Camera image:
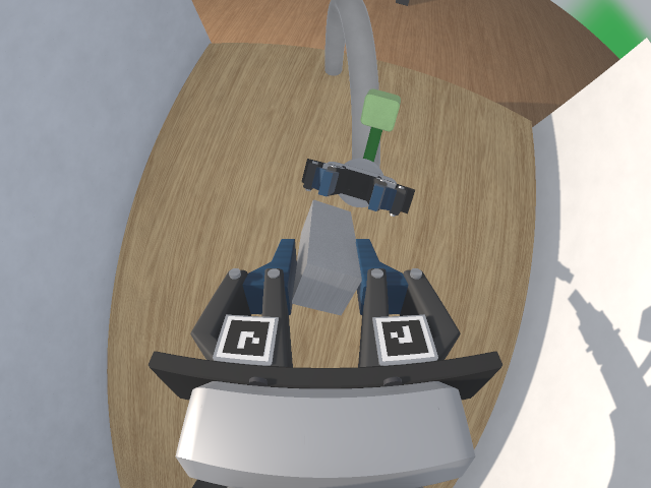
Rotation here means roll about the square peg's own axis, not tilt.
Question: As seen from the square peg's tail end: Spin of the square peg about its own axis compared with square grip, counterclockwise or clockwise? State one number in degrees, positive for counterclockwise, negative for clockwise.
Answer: -20
